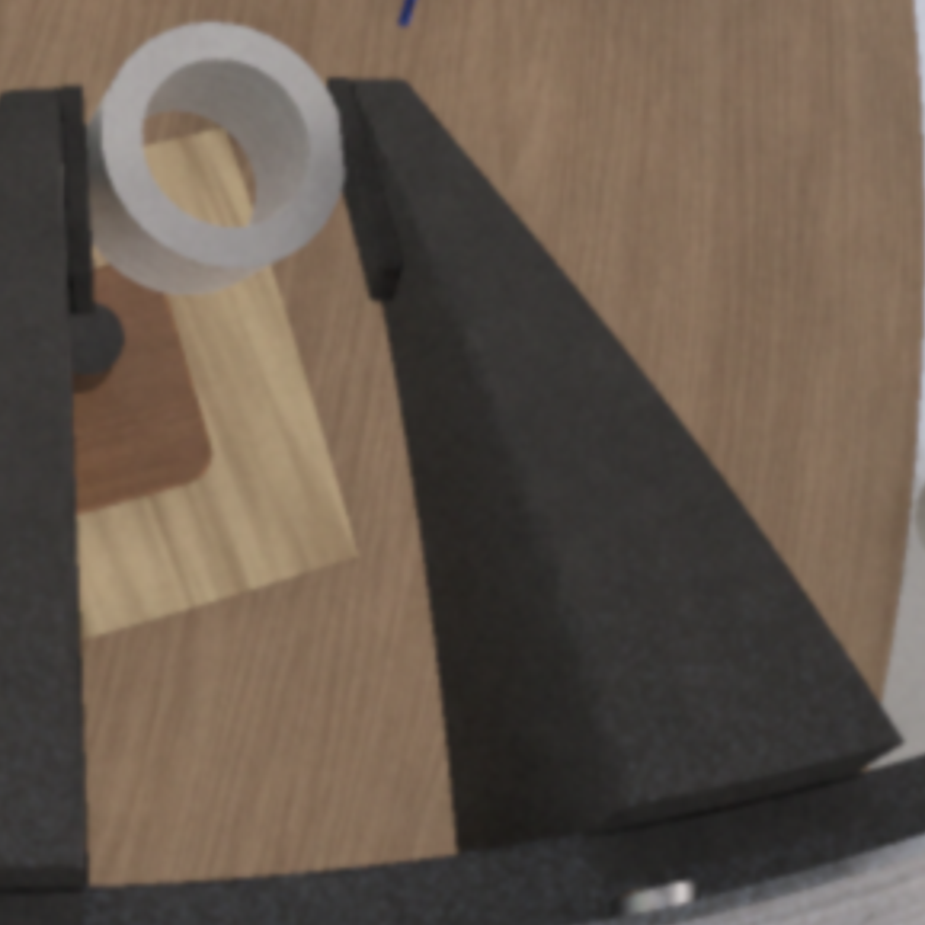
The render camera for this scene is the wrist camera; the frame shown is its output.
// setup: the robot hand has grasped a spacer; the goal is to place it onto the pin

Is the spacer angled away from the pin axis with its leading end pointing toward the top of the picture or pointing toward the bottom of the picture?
Up

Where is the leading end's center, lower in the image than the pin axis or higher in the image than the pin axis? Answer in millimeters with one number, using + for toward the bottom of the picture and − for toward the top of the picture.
+0.3

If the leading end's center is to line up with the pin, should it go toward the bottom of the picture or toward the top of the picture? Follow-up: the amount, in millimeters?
Up, 0.3 mm

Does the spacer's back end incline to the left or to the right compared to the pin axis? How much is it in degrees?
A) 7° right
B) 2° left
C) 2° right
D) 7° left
A

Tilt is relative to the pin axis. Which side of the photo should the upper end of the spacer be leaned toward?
The left.

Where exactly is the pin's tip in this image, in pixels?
(86, 337)

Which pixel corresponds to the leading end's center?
(182, 184)

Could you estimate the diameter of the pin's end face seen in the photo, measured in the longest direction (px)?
76 px

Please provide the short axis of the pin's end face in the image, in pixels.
74 px

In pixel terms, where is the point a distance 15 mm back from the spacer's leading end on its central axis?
(224, 144)

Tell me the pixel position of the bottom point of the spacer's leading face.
(184, 295)

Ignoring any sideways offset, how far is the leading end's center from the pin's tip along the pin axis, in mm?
Can't tell exactly when looking along the axis: about 79 to 101 mm. A side view would settle it.

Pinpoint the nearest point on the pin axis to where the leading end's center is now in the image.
(144, 181)

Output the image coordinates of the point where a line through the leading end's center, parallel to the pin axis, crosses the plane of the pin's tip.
(109, 338)

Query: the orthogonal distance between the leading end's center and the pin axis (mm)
4.2 mm
